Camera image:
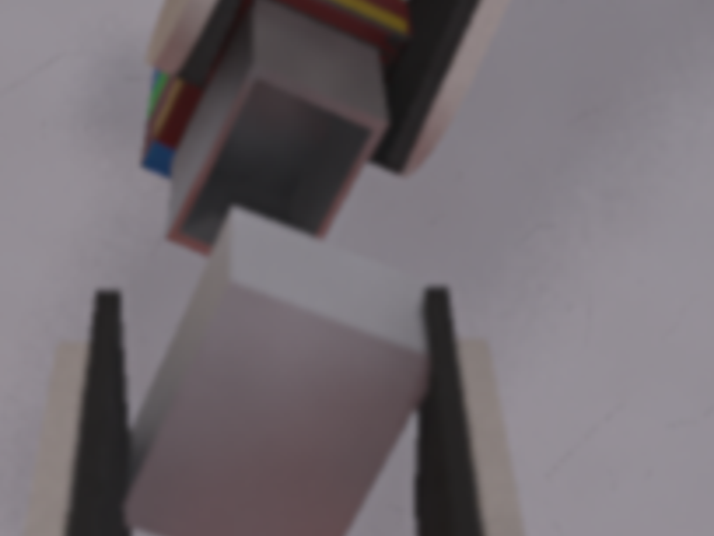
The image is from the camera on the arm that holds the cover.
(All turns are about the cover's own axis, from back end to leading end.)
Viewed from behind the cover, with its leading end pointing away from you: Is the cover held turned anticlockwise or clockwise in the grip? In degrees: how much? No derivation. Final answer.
Clockwise, 24°
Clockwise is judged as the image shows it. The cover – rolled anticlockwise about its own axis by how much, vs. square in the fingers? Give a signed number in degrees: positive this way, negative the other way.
-24
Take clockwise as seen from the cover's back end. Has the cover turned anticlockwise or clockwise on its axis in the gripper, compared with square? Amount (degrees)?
Clockwise, 24°
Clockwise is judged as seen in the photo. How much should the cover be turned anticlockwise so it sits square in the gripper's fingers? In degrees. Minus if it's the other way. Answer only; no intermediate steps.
+24
